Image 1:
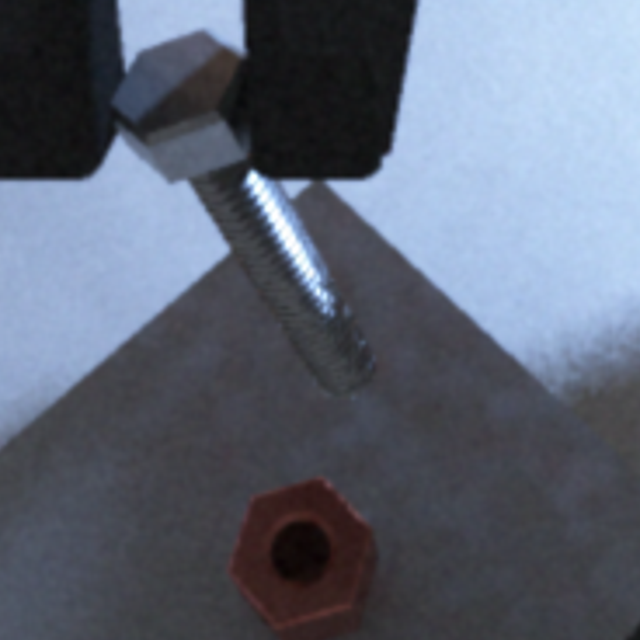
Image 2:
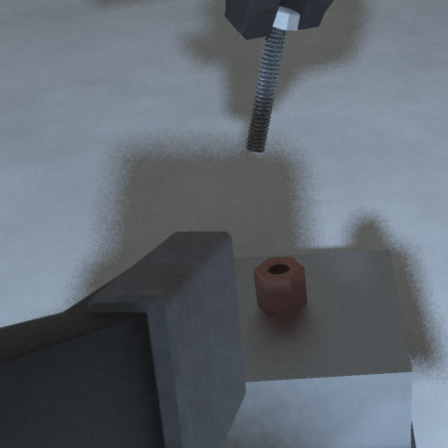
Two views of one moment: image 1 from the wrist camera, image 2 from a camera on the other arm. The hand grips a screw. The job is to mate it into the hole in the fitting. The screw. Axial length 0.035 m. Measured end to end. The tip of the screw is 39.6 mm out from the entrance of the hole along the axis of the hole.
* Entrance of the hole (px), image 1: (300, 549)
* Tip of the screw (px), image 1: (346, 372)
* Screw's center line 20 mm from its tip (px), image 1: (260, 225)
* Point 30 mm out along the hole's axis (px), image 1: (267, 465)
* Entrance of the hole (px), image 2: (278, 267)
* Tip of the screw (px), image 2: (254, 150)
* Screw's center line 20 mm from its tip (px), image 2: (269, 71)
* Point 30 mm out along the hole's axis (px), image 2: (268, 173)
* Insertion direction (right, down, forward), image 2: [0.01, 0.88, 0.47]
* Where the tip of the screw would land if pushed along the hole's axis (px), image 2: (270, 282)
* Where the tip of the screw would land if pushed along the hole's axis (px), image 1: (369, 505)
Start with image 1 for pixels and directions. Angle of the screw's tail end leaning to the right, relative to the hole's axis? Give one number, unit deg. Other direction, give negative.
-13
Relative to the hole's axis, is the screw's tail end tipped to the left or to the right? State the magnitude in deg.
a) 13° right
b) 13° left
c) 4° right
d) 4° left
b
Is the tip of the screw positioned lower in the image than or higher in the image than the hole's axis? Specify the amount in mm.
4.3 mm higher
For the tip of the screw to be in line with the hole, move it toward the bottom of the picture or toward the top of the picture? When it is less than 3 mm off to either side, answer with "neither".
Down
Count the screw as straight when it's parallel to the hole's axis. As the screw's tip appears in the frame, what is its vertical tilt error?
Tip tilted down
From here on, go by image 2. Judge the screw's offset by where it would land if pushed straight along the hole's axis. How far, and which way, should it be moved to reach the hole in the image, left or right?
2.9 mm right
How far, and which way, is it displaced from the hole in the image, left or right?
2.9 mm left
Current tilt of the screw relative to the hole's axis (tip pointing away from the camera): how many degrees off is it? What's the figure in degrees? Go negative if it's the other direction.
-1
